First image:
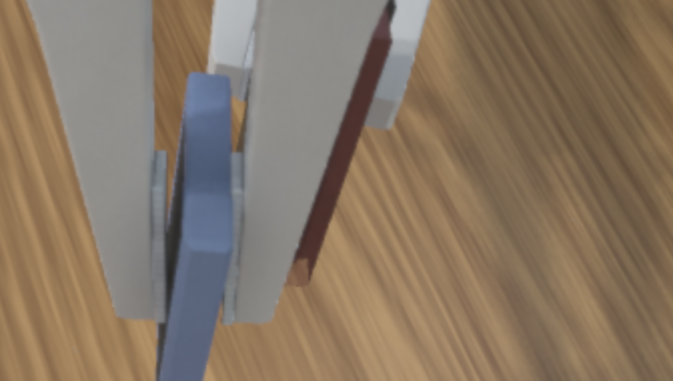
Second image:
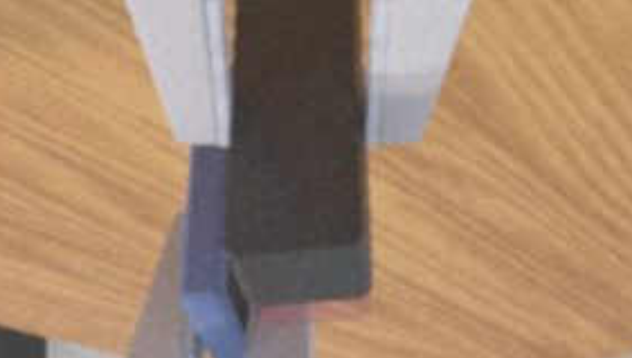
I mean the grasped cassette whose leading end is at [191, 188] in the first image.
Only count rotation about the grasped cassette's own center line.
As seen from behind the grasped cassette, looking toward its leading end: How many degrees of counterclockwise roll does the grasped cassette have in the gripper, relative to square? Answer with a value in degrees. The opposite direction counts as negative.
-5.8

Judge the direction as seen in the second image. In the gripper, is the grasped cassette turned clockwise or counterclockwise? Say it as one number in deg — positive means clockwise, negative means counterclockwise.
-5.8

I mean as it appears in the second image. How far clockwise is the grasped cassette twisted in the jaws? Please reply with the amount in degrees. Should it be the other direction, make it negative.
-5.8

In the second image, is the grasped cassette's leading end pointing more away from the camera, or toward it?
Toward

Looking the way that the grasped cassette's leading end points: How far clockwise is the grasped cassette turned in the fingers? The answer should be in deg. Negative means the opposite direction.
5.8
